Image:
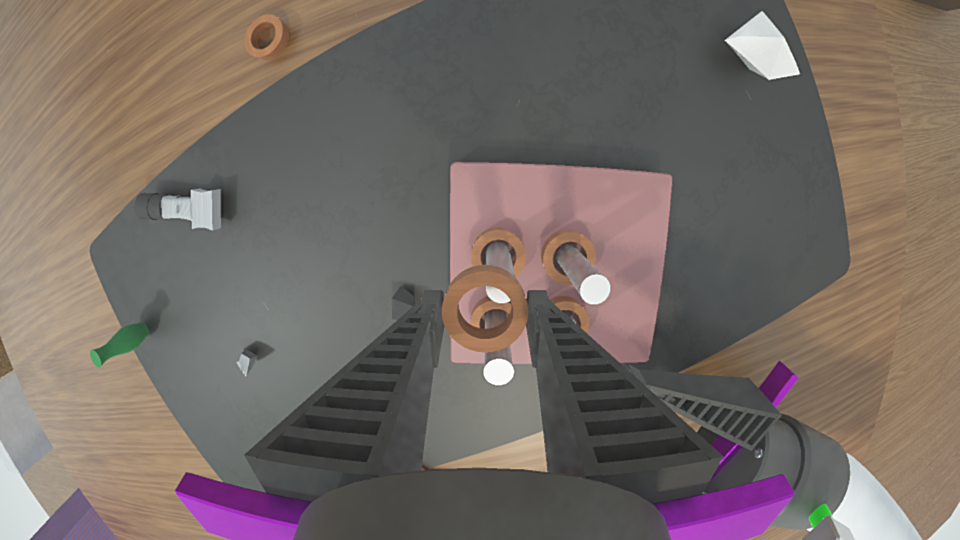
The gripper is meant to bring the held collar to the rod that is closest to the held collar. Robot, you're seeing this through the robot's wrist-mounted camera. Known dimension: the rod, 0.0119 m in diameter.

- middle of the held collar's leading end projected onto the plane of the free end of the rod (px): (485, 289)
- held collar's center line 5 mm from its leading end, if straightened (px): (485, 309)
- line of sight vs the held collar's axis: 19°
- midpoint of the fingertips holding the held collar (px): (485, 307)
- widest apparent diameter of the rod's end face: 32 px
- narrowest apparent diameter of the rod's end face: 30 px

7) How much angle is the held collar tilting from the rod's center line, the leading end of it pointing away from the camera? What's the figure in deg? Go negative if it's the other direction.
1
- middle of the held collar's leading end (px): (485, 304)

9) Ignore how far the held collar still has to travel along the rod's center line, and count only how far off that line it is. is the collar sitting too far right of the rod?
no
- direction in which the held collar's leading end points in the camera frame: [0.00, -0.23, 0.97]
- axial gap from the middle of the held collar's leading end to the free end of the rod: 16.4 mm
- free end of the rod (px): (501, 288)
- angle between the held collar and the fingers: 11°
